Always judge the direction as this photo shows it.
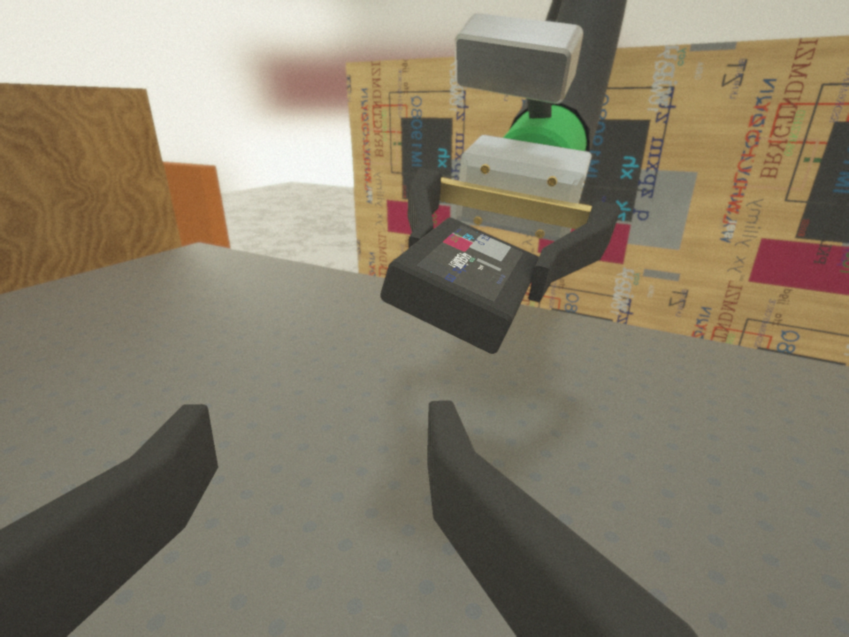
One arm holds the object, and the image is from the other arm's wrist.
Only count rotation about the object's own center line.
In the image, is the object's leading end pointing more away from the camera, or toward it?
toward
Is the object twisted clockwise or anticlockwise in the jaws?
clockwise
